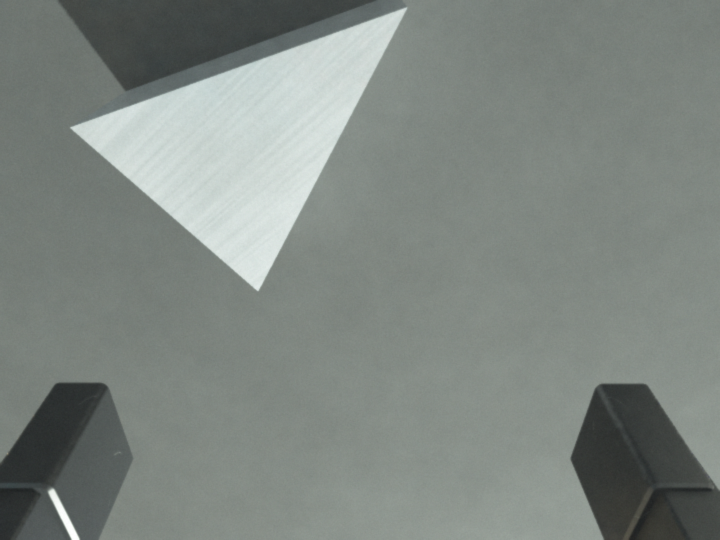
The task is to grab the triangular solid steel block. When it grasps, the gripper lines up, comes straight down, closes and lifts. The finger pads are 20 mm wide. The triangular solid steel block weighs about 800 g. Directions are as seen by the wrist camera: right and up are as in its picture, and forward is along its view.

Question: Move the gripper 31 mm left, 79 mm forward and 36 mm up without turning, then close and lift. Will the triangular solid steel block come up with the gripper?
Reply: No

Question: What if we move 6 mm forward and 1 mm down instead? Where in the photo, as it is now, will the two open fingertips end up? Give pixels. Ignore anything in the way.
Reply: [135, 420] and [569, 420]
